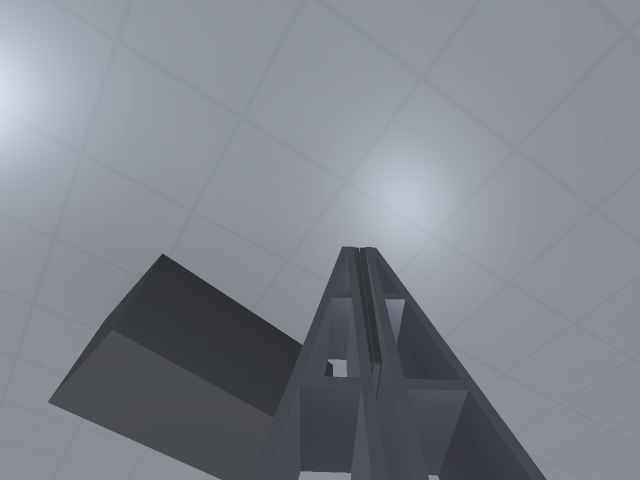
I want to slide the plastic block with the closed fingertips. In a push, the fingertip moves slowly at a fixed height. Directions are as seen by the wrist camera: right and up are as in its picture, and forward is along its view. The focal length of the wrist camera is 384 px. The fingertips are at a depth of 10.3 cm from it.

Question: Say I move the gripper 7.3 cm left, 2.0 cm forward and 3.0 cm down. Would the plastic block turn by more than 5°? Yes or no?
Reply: Yes

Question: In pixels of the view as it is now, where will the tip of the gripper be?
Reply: (124, 355)

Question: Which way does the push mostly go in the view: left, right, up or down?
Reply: left

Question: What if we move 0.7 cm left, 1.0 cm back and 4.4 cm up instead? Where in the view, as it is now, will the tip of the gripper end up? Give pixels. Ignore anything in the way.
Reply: (331, 91)
